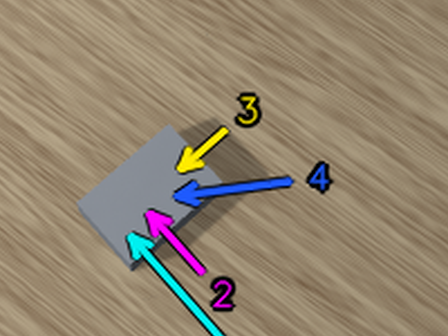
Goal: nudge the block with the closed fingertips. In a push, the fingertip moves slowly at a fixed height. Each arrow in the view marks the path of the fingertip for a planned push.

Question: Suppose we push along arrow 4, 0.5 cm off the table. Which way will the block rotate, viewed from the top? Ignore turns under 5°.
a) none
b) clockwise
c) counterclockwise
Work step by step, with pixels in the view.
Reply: The push goes from (288, 181) to (177, 196).
In the view, it goes mostly left.
The center of mass is at (150, 197).
The push's line passes through the center of mass.
Pushing left, through the center of mass, slides it with almost no turn.
Answer: a
